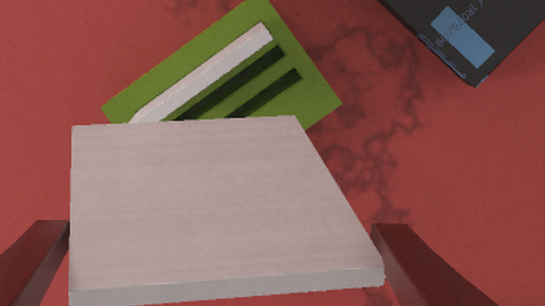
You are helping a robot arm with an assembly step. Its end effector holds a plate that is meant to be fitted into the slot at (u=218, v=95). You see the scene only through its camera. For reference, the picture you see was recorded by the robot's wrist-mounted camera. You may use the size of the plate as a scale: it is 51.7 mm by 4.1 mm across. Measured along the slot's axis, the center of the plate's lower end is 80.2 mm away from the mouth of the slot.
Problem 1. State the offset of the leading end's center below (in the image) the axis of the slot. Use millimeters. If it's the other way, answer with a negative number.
-3.3
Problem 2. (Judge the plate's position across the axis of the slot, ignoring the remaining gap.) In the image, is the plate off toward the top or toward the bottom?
Top
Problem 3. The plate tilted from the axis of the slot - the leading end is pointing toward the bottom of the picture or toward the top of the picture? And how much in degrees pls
up, 15°
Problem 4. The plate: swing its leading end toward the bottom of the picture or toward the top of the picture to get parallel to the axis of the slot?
down
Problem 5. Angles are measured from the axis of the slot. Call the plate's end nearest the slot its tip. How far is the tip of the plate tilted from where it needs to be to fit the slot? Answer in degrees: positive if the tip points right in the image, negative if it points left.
-11°
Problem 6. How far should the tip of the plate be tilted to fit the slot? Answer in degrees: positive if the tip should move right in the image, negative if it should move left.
+11°
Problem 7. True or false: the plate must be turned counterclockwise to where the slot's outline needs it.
True
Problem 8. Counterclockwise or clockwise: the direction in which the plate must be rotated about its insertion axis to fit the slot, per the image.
counterclockwise
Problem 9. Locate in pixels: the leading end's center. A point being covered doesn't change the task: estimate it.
(185, 128)
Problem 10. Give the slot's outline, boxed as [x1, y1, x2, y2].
[152, 44, 285, 145]
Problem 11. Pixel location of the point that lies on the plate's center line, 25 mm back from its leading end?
(200, 181)
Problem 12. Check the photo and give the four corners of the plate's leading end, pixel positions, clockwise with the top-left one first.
(71, 125), (294, 115), (293, 130), (72, 141)
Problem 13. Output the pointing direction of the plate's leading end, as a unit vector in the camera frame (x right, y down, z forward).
[-0.15, -0.39, 0.91]
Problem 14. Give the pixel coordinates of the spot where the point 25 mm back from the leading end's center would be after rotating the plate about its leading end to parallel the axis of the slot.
(177, 150)
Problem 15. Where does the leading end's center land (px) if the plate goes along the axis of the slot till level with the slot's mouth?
(200, 85)
